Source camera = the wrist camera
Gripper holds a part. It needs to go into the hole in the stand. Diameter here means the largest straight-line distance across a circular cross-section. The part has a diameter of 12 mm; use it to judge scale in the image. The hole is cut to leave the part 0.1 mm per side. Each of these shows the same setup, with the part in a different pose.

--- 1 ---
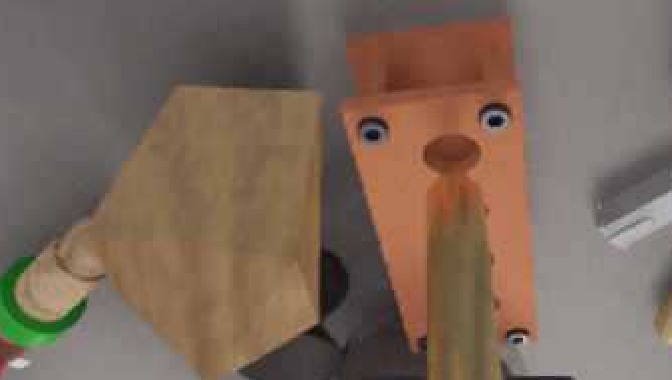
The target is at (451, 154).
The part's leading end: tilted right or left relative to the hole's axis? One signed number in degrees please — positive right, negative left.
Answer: 0
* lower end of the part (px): (452, 171)
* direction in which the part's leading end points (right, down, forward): [0.00, -0.72, 0.69]

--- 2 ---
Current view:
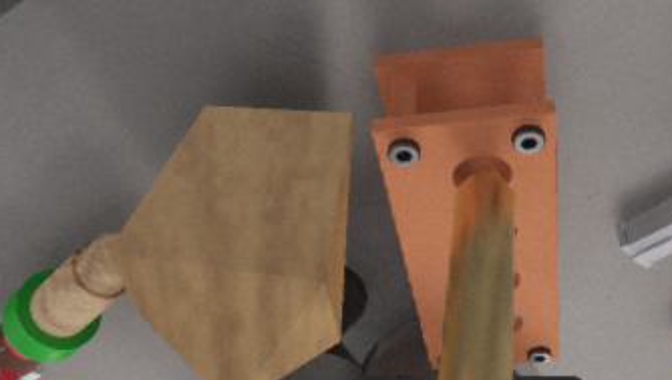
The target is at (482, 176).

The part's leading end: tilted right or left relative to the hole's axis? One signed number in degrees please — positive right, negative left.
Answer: 6
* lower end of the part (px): (486, 170)
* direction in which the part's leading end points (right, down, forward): [0.12, -0.73, 0.68]

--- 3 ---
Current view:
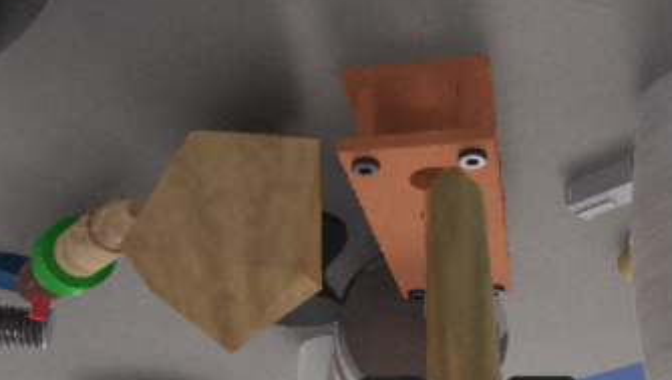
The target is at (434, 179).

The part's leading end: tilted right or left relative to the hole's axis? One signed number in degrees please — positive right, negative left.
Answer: -1
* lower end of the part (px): (452, 171)
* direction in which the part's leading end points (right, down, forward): [0.00, -0.72, 0.69]

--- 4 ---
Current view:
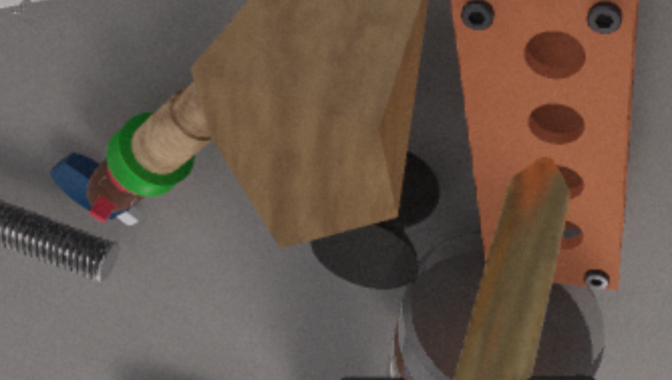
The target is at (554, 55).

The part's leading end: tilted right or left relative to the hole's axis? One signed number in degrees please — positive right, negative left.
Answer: 3
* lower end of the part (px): (546, 162)
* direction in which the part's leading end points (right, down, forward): [0.30, -0.76, 0.58]

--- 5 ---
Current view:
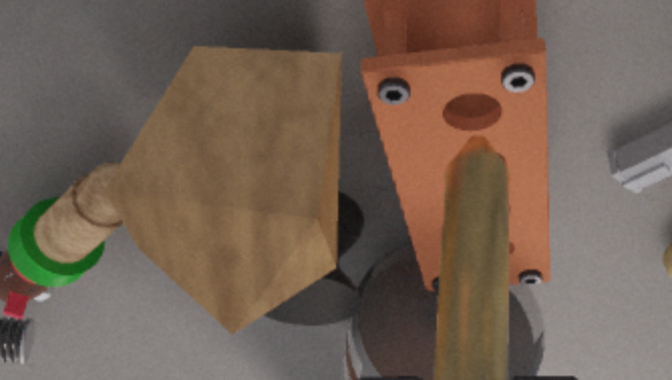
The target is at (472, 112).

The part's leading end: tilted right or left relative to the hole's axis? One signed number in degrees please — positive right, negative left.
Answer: 5
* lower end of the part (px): (478, 140)
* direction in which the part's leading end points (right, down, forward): [0.08, -0.85, 0.53]

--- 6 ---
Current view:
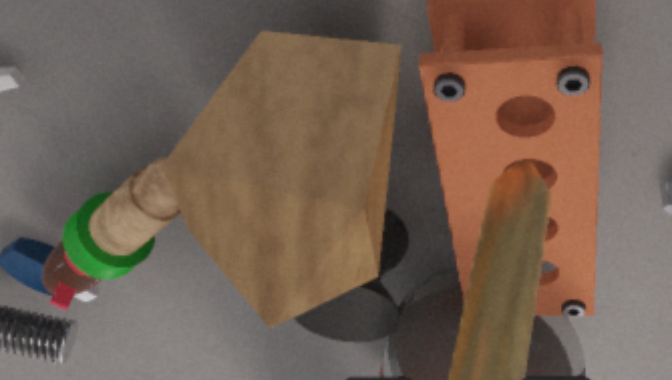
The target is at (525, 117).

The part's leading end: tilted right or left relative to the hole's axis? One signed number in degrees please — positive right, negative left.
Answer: 8
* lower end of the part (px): (525, 166)
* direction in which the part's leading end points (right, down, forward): [0.24, -0.75, 0.62]

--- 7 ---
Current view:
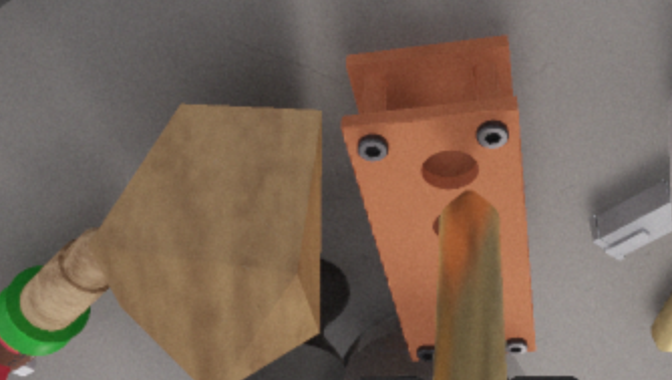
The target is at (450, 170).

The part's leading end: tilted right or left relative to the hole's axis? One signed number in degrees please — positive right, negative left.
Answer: 3
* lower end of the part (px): (469, 196)
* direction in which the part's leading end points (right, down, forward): [0.07, -0.62, 0.78]

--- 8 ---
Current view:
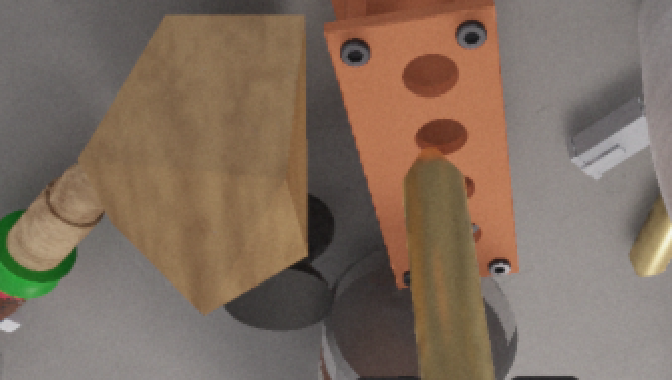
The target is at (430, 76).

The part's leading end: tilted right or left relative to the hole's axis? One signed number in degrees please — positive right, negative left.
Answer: -1
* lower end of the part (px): (429, 152)
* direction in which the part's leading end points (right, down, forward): [-0.08, -0.80, 0.59]
